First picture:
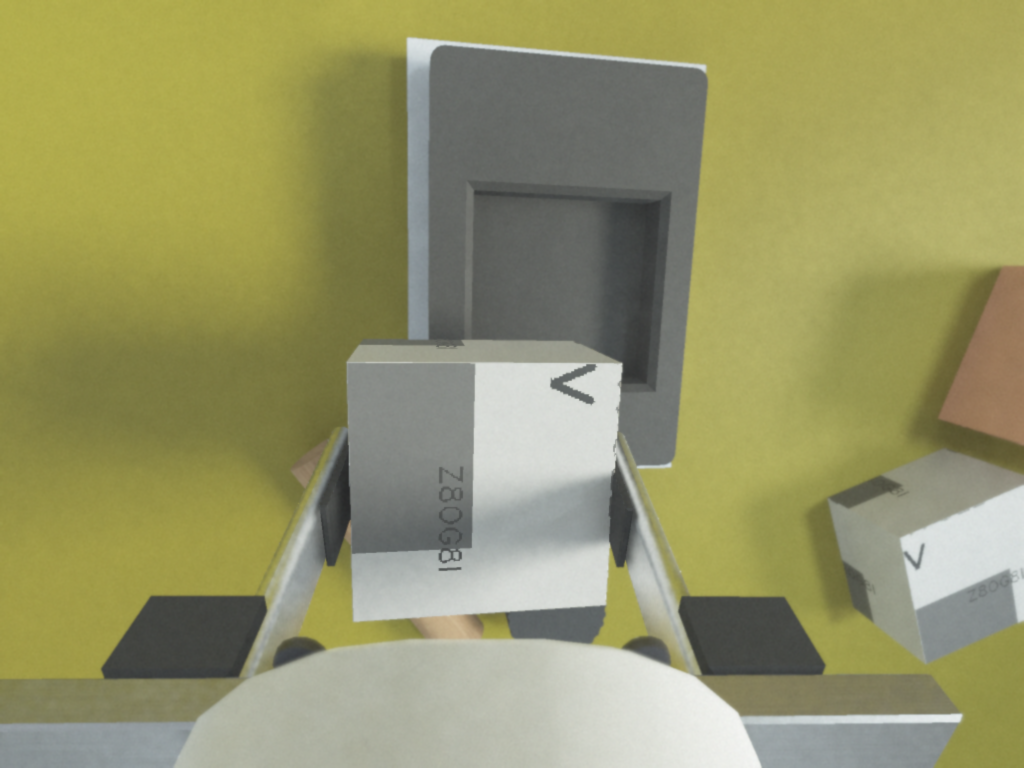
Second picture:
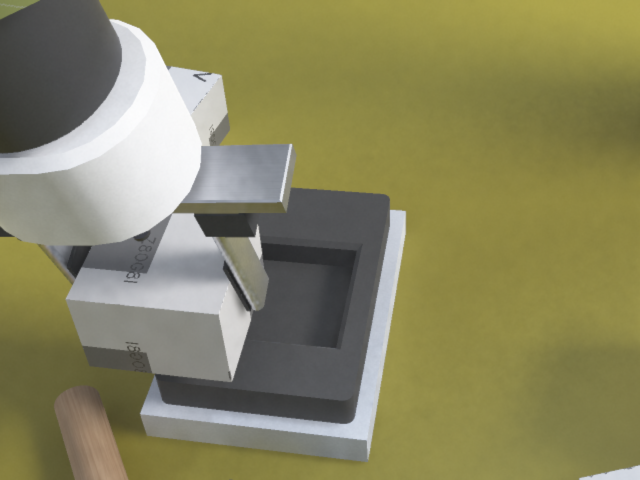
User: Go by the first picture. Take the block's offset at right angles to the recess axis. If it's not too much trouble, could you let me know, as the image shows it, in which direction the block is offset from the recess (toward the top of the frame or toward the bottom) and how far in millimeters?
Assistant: Toward the bottom of the frame, 34 mm
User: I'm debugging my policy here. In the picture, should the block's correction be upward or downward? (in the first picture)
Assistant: Upward
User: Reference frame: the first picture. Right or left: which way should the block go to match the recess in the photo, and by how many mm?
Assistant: Right, 27 mm
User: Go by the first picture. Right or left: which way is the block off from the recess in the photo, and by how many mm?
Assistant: Left, 27 mm
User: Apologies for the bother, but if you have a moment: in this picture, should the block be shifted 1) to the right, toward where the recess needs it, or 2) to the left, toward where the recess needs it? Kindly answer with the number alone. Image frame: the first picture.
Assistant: 1
